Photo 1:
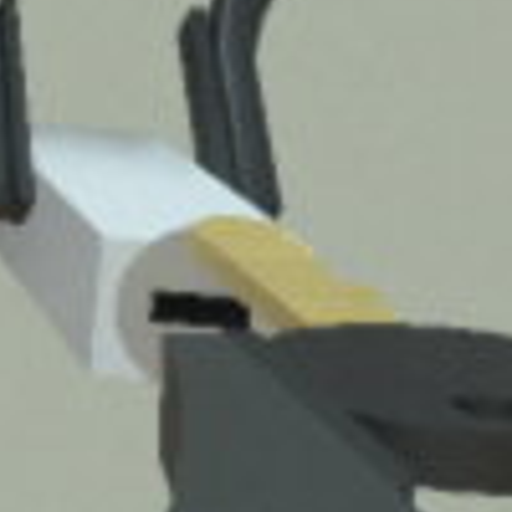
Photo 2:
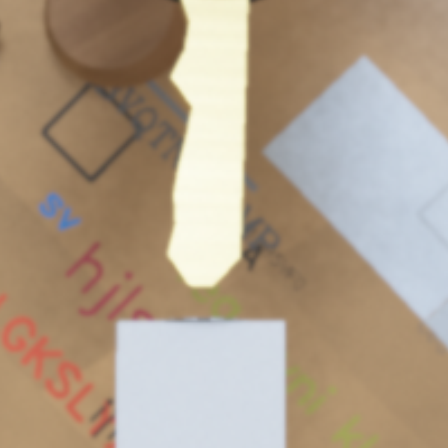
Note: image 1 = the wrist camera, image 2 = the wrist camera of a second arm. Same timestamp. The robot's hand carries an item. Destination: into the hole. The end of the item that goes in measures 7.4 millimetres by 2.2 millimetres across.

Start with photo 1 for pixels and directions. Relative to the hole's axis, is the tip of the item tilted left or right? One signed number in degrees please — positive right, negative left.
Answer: 2
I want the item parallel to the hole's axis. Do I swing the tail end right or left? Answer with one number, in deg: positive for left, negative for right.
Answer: -2
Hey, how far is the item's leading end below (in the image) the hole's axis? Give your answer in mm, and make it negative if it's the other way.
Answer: -7
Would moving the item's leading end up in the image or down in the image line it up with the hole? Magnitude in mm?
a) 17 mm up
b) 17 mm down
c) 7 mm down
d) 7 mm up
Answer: c
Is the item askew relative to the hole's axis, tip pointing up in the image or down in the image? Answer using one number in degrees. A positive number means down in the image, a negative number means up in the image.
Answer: 1
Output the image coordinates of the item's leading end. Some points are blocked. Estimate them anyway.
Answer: (225, 229)
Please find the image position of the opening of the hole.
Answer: (200, 310)
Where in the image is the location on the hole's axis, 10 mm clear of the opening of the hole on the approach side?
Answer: (244, 351)
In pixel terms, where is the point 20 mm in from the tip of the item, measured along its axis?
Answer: (316, 300)
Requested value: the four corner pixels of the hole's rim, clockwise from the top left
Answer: (151, 288), (253, 297), (249, 331), (148, 322)
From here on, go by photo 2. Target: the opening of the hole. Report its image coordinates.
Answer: (204, 329)
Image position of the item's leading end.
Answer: (200, 287)
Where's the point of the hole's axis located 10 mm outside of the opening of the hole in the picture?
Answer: (204, 236)
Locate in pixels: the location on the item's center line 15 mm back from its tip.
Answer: (205, 142)
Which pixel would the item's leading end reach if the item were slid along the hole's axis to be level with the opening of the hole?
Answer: (200, 317)
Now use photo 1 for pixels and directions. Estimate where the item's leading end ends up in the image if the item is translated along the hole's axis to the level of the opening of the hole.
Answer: (212, 219)
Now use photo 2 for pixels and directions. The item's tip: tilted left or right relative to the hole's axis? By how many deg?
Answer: 2° left
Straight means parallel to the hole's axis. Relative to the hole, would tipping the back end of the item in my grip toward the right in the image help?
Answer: No
